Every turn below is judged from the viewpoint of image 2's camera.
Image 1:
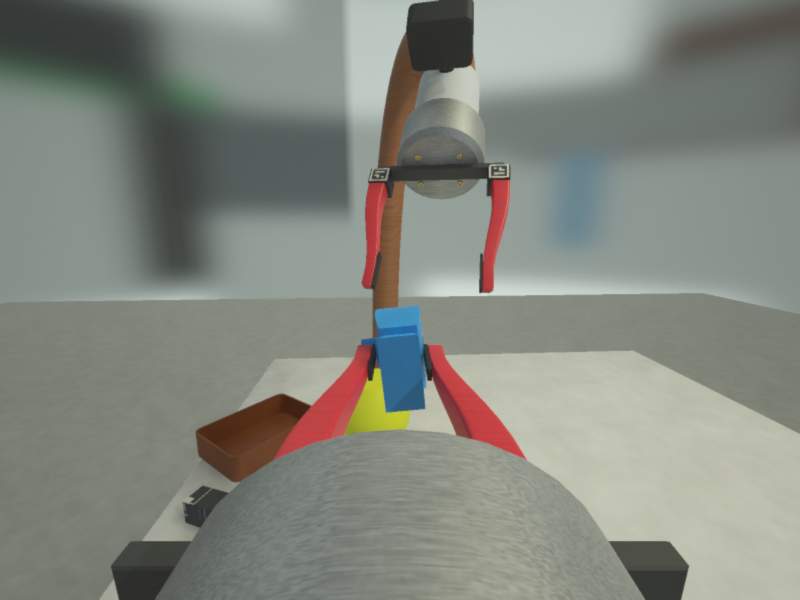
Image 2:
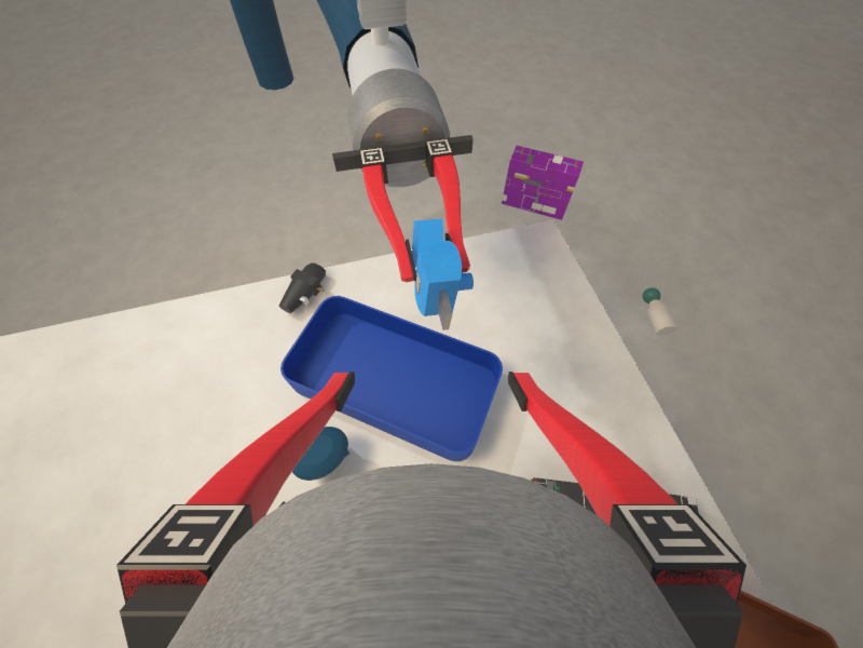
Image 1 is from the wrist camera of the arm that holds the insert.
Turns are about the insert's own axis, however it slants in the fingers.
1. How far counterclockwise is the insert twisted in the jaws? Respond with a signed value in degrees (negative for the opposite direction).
-6
